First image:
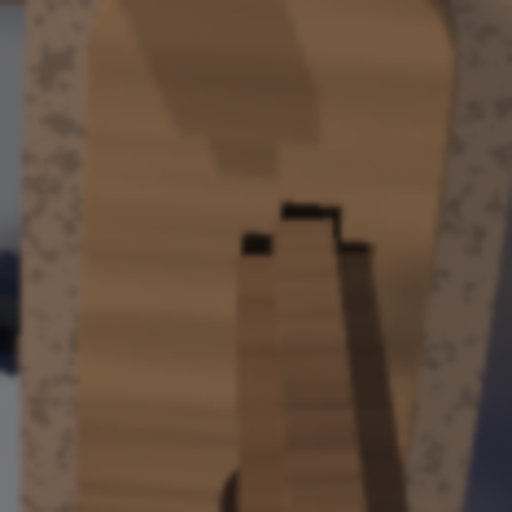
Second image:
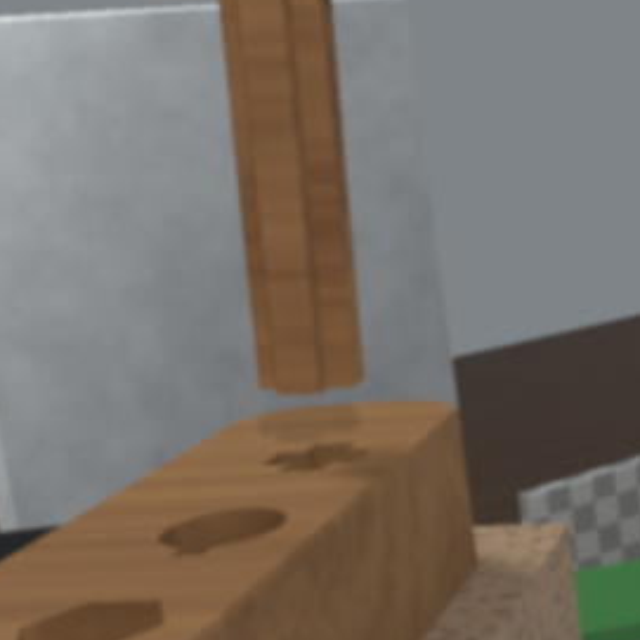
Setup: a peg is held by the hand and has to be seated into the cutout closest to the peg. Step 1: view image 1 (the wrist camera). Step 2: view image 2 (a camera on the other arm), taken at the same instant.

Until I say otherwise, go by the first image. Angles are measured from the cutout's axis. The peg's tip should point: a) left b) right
b

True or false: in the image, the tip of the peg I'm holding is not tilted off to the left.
False

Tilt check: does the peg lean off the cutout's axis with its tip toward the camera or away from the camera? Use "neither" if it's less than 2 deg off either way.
neither

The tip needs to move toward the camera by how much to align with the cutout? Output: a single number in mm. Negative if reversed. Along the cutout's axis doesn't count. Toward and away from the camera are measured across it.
-3.1

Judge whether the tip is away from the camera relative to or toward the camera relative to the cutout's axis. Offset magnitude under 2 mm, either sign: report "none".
toward

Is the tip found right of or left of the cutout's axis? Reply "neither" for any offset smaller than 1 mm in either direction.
neither

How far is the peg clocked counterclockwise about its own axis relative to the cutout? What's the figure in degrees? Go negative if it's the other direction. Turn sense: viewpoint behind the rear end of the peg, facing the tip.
5

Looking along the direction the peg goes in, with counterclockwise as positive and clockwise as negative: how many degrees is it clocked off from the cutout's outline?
5°
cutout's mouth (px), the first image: (306, 264)
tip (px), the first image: (302, 280)
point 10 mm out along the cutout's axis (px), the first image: (305, 309)
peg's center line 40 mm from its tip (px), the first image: (321, 510)
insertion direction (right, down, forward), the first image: [0.00, -0.53, 0.85]
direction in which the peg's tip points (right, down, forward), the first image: [-0.05, -0.54, 0.84]
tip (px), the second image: (312, 383)
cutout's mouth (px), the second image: (317, 456)
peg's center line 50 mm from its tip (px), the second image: (277, 14)
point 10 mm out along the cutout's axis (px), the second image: (307, 387)
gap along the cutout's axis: 9.8 mm
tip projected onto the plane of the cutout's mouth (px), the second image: (322, 451)
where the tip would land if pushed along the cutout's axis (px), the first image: (304, 237)

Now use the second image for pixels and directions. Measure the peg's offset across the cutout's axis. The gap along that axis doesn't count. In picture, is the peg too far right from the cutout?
Yes

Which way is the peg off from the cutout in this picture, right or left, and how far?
Right, 0.8 mm
